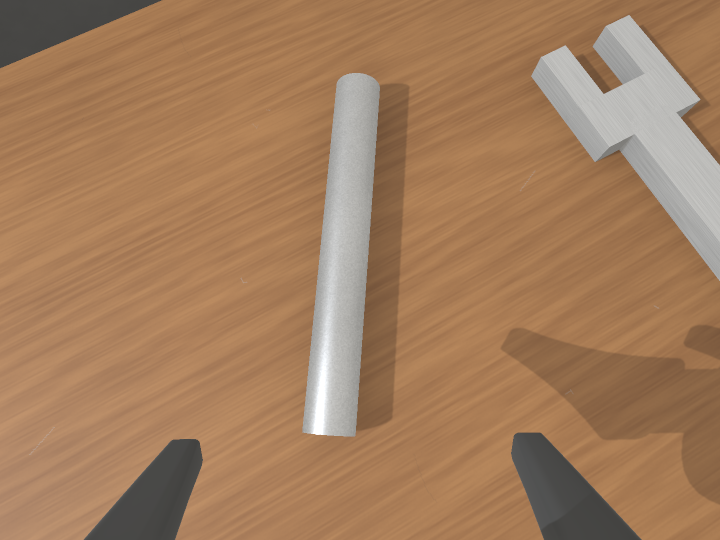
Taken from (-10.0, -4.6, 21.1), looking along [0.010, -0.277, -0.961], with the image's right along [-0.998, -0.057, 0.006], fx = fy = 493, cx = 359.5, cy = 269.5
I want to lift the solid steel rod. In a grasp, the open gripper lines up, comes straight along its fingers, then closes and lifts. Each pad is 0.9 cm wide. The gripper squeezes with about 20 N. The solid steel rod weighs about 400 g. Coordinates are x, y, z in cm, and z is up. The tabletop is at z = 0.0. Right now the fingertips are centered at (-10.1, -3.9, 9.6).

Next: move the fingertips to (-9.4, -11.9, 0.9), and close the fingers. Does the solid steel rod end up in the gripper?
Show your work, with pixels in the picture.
Open fingertips: (274, 237) and (431, 234)
Their height above the table: 0.9 cm
Way in: clear.
The fingers overlap it by 1.8 cm from their tips.
Width at the pads: 2.0 cm
Once gripped, the pads press on it about 5° from head-on.
Weight: about 400 g
Center of mass: (345, 243)
The pads can hold that.
Answer: Yes

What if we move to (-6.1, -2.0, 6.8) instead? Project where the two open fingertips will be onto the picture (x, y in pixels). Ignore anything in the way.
(75, 507) and (333, 502)
